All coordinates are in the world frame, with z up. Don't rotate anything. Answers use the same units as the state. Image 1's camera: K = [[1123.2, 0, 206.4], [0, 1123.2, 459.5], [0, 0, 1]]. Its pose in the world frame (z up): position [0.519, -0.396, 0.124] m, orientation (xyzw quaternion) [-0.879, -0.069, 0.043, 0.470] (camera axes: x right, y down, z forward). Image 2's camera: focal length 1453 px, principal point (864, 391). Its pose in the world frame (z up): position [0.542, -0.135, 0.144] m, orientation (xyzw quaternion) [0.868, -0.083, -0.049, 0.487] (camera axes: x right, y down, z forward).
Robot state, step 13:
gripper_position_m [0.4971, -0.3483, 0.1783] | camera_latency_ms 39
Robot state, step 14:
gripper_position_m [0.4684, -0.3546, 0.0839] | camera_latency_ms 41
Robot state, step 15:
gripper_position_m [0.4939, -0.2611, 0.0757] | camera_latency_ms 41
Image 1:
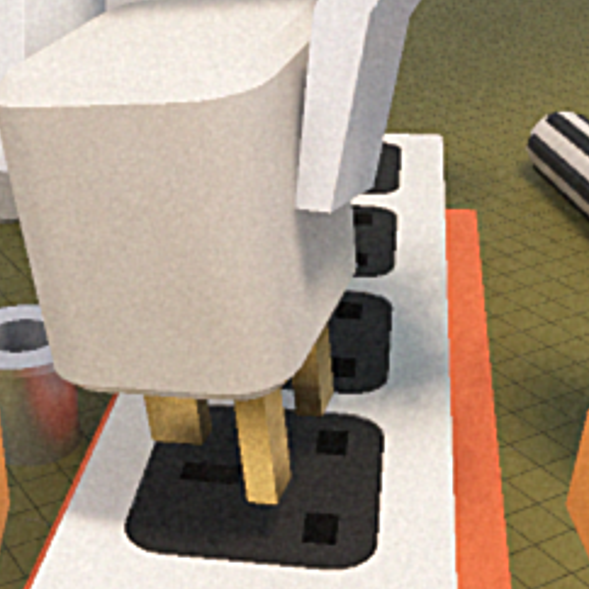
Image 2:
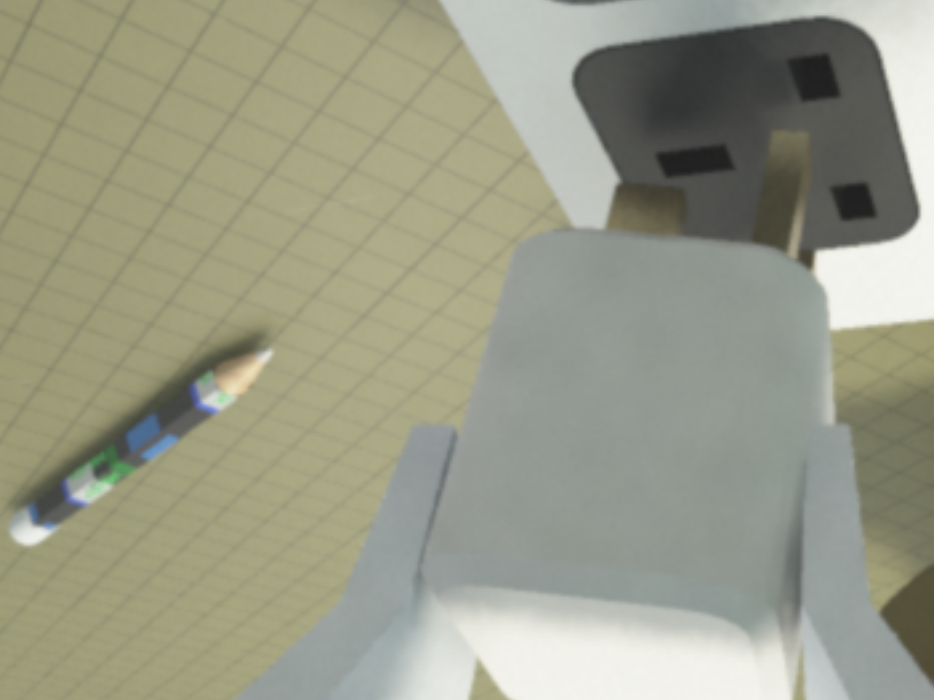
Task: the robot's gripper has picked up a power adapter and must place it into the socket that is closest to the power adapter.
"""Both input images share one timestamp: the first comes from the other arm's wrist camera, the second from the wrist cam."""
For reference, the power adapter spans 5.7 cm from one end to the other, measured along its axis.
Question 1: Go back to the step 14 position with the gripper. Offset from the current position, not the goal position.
[-0.0255, -0.0935, 0.0082]
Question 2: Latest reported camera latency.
41 ms
